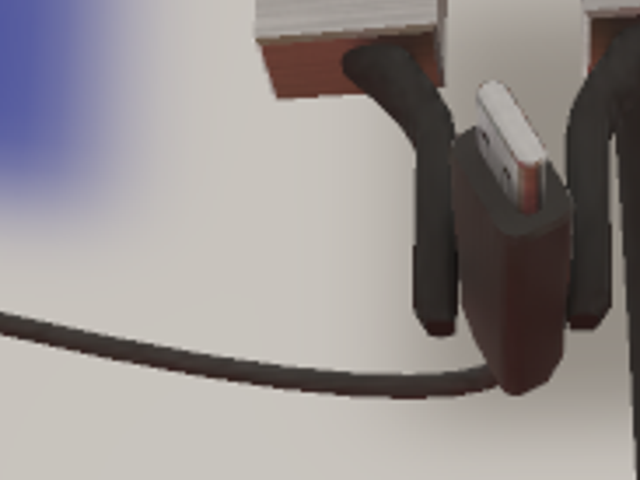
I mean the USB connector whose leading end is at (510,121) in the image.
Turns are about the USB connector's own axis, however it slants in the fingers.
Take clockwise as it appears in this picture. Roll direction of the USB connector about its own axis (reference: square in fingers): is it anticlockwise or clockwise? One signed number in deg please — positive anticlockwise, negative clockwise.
27
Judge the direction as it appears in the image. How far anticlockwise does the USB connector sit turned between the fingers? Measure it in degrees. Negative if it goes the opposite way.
27
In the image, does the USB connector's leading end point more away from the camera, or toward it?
toward
